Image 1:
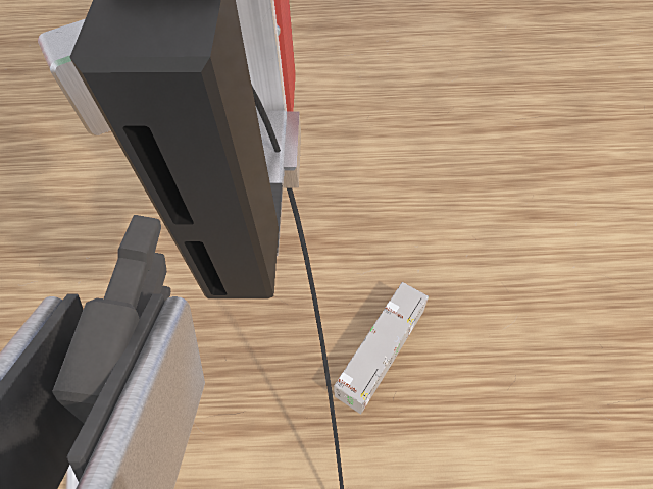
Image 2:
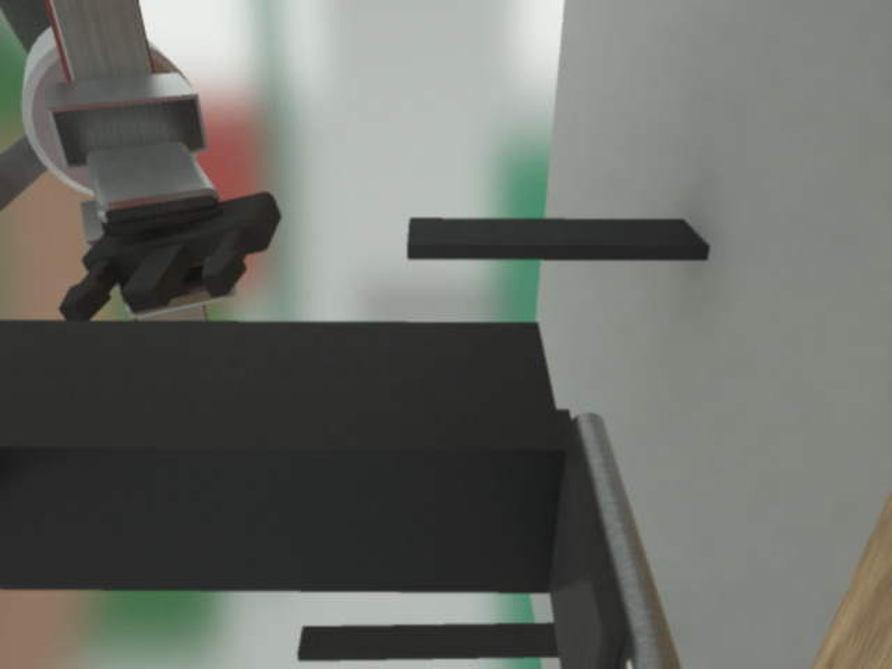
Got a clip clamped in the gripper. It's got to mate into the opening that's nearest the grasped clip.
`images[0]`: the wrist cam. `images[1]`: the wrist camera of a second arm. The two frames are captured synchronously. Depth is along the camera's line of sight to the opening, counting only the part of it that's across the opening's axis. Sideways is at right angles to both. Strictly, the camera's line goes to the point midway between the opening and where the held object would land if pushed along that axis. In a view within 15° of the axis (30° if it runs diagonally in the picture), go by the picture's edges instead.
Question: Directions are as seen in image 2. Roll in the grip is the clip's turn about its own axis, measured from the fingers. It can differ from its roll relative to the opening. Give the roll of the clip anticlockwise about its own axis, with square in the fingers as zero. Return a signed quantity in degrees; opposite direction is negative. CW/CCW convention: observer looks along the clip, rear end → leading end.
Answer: -13
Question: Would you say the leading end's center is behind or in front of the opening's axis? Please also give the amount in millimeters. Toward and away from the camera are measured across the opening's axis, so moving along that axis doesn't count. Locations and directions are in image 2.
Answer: 3.3 mm behind
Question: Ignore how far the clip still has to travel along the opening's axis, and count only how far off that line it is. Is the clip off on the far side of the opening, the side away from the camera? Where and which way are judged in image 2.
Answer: Yes
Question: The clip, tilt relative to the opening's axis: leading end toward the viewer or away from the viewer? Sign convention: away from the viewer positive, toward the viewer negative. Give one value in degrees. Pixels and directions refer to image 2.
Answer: 2
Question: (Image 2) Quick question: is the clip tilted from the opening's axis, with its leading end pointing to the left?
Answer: no
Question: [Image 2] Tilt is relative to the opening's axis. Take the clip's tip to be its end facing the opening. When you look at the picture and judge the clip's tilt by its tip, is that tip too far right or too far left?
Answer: The tip is too far right.
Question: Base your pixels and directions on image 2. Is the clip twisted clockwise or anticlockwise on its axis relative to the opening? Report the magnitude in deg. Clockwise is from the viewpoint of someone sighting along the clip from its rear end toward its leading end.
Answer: 13° clockwise
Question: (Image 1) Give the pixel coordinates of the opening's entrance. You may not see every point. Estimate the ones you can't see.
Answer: [163, 182]
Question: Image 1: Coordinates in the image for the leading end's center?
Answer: [154, 259]
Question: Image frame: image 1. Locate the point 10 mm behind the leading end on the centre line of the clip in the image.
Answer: [141, 302]
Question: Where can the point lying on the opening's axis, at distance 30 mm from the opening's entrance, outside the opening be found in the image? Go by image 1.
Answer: [137, 298]
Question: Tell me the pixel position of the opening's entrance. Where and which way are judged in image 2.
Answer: [96, 350]
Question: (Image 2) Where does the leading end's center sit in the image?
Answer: [142, 300]
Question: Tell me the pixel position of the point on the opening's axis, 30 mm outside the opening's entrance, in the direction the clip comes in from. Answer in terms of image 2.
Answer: [166, 269]
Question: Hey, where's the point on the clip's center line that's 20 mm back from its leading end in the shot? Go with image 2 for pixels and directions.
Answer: [176, 250]
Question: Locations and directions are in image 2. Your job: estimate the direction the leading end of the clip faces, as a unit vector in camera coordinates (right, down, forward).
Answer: [0.01, 0.58, -0.82]
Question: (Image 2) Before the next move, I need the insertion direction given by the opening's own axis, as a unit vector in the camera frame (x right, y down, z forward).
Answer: [-0.01, 0.51, -0.86]
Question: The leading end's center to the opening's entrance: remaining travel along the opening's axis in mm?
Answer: 21.8 mm
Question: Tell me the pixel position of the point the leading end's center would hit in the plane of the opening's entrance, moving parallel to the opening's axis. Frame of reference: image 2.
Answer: [88, 364]
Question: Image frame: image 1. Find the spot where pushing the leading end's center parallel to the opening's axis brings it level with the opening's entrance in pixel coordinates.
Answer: [172, 176]
